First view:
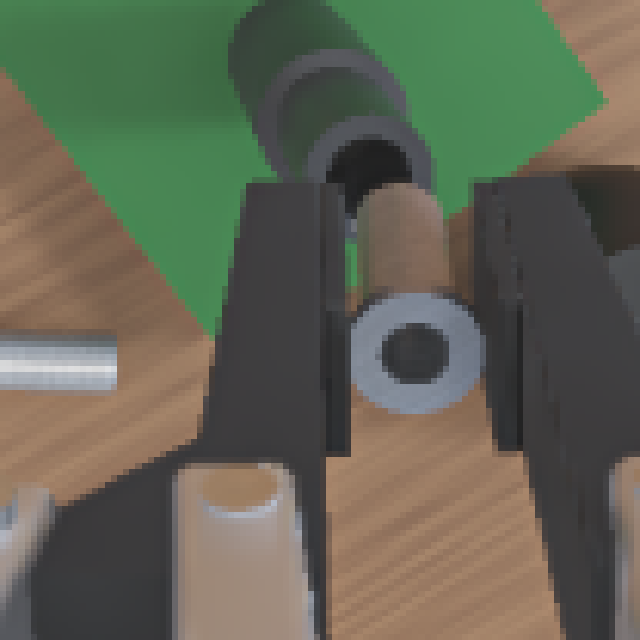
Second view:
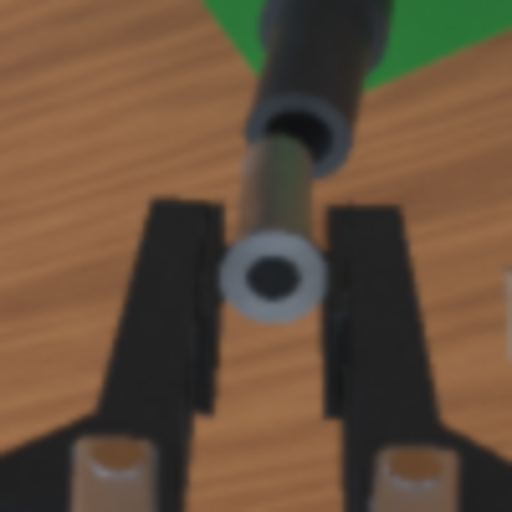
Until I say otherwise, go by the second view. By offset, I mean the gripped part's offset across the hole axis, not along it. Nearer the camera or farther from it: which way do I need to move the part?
Farther from it.

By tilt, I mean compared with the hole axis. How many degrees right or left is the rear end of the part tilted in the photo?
6° right.

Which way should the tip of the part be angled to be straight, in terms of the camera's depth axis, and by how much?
Toward the camera, 10°

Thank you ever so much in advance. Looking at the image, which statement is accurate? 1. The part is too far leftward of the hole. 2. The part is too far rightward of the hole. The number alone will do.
1

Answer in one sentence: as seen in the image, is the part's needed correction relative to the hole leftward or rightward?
Its needed correction is rightward.
